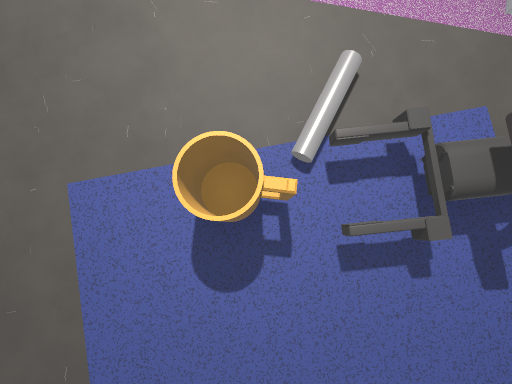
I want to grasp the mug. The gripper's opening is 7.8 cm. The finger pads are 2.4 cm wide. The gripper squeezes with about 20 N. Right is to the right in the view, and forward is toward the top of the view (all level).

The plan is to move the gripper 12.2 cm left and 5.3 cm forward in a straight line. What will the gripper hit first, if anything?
The mug
